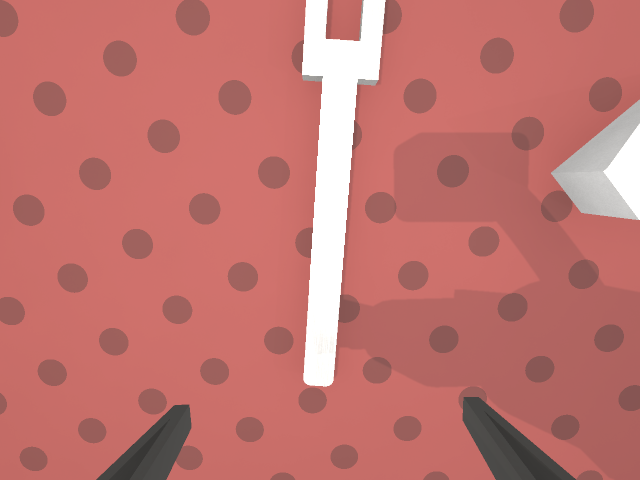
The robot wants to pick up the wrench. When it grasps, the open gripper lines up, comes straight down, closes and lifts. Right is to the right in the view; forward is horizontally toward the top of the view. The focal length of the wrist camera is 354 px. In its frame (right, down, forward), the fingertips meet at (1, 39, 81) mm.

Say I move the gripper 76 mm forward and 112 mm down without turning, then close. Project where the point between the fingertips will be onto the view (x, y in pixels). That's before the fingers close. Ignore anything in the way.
(321, 131)

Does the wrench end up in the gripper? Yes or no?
Yes
